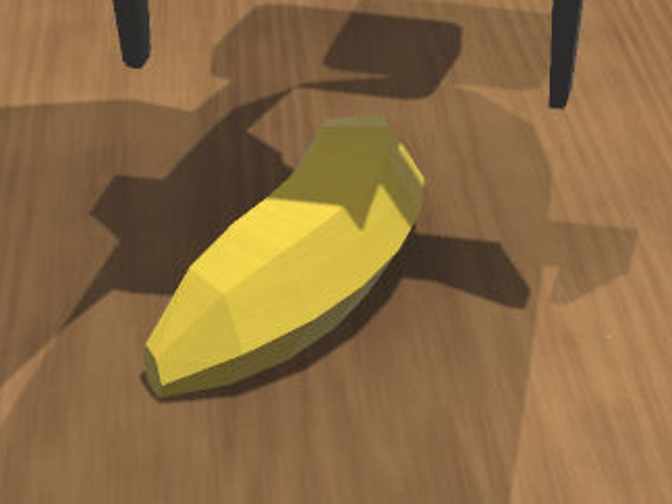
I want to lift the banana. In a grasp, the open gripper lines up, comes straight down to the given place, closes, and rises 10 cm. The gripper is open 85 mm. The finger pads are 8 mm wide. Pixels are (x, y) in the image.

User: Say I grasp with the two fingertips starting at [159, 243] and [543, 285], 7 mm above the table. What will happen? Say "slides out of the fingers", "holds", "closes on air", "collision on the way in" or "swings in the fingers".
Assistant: holds
